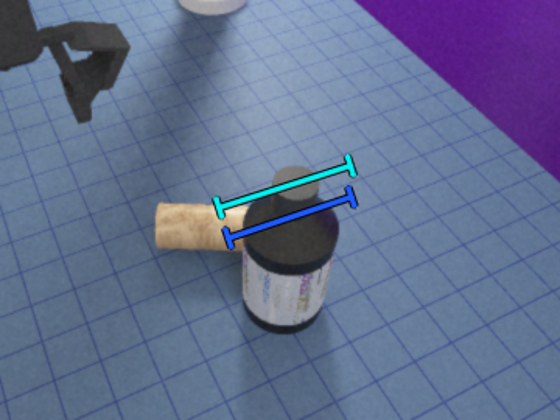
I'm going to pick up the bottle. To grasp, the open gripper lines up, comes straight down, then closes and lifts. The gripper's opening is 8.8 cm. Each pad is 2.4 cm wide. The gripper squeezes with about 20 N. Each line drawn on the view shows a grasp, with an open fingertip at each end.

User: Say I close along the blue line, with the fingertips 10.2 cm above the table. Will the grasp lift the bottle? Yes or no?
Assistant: Yes
